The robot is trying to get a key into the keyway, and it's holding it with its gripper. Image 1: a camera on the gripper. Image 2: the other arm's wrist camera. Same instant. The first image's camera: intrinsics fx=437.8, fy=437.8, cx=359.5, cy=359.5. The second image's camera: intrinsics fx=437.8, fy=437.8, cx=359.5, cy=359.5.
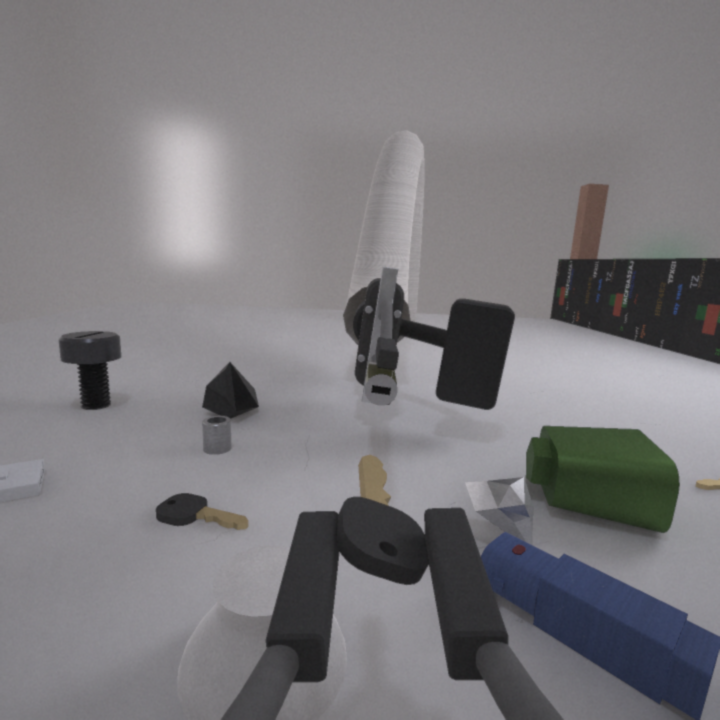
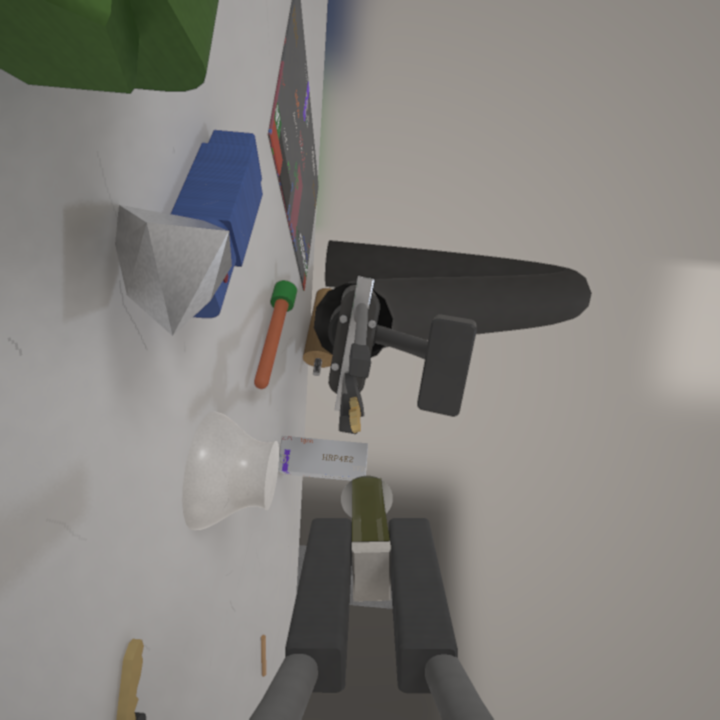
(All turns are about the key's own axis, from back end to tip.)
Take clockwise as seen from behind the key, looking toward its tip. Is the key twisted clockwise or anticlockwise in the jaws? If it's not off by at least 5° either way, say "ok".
clockwise

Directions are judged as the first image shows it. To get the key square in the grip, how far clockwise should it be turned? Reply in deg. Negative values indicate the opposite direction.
-26

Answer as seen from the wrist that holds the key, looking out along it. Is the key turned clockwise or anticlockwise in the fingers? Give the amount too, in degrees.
26° clockwise

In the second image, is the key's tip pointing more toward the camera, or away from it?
toward
